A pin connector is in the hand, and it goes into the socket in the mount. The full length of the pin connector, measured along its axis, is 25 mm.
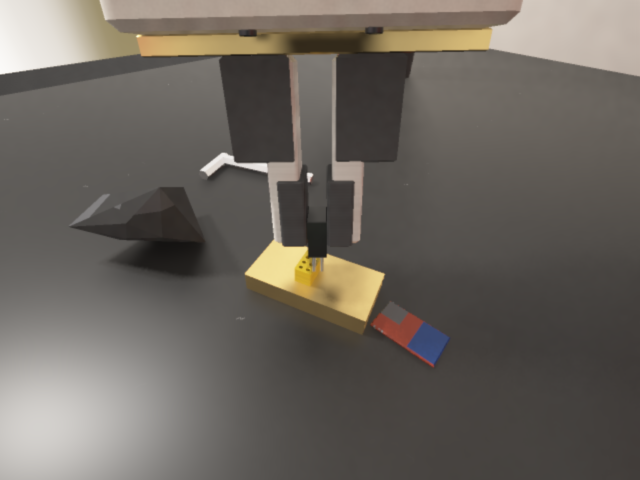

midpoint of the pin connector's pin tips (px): (318, 263)
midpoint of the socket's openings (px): (309, 260)
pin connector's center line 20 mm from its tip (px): (317, 224)
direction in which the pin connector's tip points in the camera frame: [0.02, 0.87, 0.50]
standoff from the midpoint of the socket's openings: 1 mm
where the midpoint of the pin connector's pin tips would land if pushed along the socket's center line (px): (318, 266)

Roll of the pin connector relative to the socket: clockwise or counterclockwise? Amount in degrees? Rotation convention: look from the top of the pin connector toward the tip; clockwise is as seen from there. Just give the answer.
counterclockwise, 23°

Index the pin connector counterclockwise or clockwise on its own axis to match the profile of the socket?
clockwise

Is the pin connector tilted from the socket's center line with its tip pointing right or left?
right

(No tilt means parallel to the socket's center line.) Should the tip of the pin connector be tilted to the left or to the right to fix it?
The tip should be tilted to the left.

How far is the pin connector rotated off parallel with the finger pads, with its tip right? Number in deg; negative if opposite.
0

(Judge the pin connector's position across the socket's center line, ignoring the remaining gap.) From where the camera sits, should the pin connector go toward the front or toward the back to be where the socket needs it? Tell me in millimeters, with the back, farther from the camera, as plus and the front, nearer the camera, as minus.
+3 mm

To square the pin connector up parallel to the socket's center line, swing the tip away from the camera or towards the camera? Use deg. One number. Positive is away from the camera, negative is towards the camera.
12

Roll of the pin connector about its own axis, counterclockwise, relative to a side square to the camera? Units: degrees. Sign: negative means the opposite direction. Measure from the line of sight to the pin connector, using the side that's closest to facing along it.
-2
